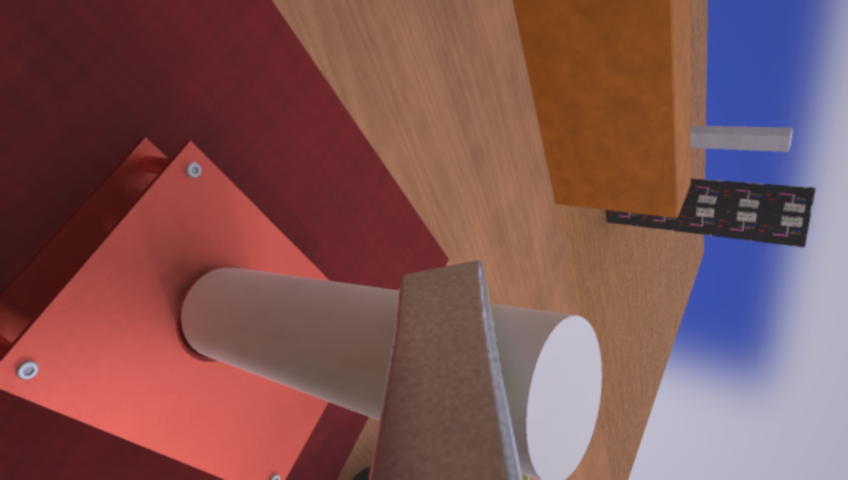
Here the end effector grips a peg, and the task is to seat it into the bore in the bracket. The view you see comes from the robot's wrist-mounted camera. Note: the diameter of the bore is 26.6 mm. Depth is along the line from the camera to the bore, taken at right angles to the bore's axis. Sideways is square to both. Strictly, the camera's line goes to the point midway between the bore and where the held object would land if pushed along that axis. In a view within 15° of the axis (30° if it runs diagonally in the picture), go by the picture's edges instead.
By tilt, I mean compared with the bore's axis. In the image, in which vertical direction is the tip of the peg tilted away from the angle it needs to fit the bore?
Down
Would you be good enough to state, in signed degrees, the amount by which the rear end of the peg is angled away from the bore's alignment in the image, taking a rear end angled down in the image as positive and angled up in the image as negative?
-3.5°
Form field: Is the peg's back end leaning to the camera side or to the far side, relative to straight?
The back end leans 7.2° to the camera side.
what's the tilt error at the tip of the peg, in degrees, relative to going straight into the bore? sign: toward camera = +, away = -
-7.2°
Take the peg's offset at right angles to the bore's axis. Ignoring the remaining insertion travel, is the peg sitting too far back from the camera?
No.
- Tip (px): [226, 312]
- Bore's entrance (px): [222, 314]
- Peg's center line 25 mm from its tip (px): [275, 324]
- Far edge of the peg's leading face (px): [262, 326]
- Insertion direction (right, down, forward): [-0.80, -0.15, 0.58]
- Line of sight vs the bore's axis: 37.0°
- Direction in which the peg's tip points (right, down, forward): [-0.76, -0.04, 0.65]
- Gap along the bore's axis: 3.6 mm
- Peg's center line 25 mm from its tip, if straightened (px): [282, 333]
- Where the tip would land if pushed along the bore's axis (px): [219, 309]
